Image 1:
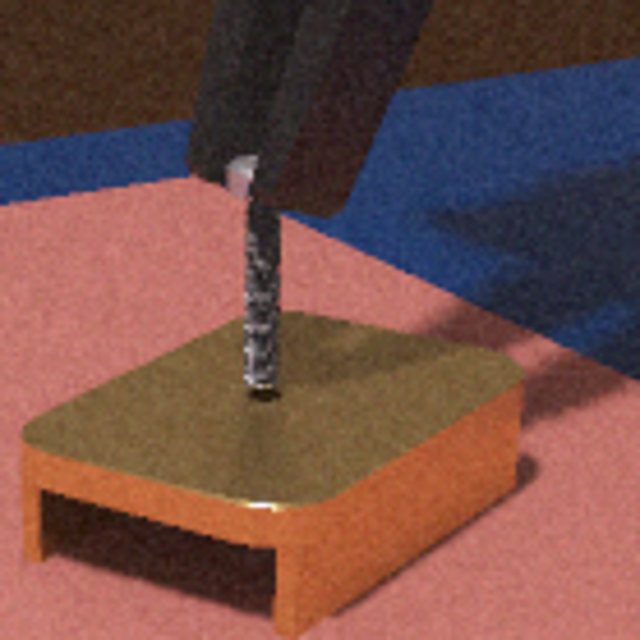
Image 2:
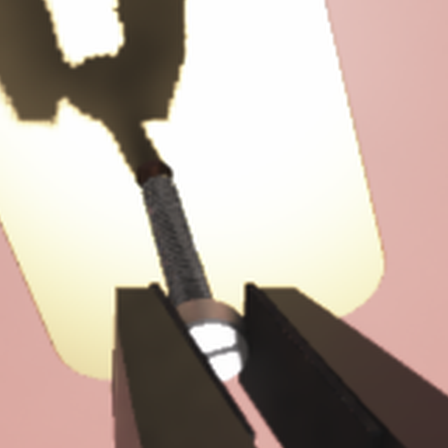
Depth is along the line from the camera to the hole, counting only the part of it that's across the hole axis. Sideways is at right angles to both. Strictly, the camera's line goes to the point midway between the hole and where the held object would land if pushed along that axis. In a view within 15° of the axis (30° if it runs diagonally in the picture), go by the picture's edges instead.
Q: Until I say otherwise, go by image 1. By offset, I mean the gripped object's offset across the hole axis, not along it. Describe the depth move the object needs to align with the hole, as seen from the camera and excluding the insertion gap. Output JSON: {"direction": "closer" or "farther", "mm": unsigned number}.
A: {"direction": "farther", "mm": 0.8}
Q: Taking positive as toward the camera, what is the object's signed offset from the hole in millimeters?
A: +0.8 mm
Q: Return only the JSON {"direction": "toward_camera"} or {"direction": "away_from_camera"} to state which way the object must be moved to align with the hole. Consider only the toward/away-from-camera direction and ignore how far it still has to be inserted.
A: {"direction": "away_from_camera"}
